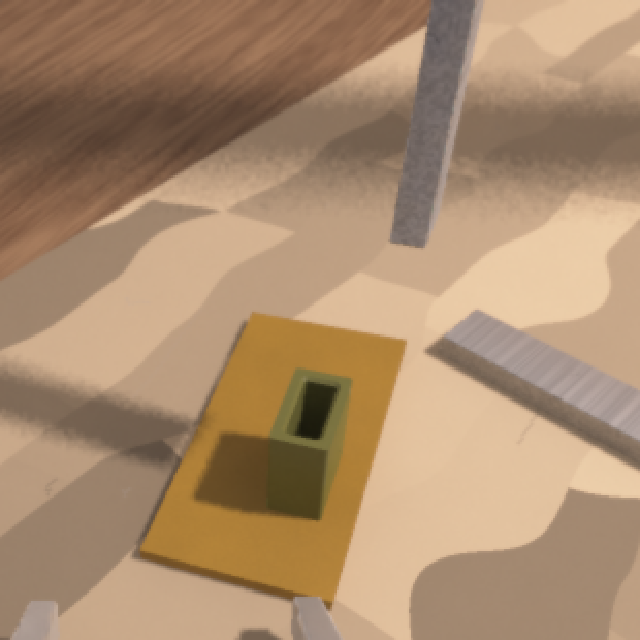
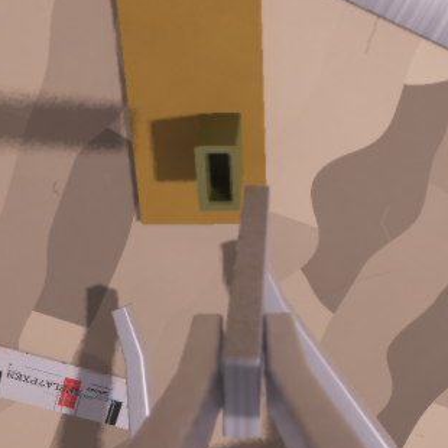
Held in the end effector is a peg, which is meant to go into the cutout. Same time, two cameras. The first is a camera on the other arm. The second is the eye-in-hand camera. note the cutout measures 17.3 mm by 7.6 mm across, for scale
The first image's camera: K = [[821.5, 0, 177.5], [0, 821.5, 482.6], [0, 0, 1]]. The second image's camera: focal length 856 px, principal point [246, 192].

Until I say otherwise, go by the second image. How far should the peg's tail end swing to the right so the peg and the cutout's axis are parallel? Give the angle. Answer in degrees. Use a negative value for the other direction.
1
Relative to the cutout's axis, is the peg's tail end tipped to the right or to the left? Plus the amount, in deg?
1 degree left
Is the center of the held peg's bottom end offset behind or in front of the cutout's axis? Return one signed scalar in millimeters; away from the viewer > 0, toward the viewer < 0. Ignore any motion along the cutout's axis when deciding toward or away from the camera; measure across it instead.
-13
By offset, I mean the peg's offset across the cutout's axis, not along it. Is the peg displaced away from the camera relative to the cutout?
No
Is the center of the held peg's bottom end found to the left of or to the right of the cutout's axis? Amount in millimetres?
12 mm right
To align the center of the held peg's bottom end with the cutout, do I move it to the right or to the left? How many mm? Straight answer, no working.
12 mm left
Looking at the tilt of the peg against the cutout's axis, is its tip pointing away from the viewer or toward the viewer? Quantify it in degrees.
9 degrees away
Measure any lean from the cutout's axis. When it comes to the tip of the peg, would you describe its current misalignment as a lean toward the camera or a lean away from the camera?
Away
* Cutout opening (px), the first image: [311, 407]
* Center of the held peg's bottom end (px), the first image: [414, 228]
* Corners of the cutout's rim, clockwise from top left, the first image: [305, 377], [337, 384], [319, 438], [284, 431]
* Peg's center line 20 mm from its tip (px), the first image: [436, 116]
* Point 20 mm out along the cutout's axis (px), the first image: [318, 336]
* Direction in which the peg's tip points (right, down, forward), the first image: [0.01, 0.74, 0.67]
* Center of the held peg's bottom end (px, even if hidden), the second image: [257, 213]
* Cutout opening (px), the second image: [217, 179]
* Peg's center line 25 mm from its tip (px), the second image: [253, 253]
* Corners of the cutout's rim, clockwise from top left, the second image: [204, 154], [228, 154], [231, 202], [207, 203]
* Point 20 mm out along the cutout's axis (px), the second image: [213, 211]
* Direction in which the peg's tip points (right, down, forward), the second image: [0.05, -0.36, 0.93]
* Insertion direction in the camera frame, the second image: [0.04, -0.49, 0.87]
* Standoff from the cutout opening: 40 mm
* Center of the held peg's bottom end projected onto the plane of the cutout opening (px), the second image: [261, 146]
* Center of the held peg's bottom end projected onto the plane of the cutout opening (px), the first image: [385, 385]
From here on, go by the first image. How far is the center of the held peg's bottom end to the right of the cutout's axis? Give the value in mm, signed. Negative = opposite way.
15
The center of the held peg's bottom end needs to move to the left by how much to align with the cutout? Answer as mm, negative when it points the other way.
15
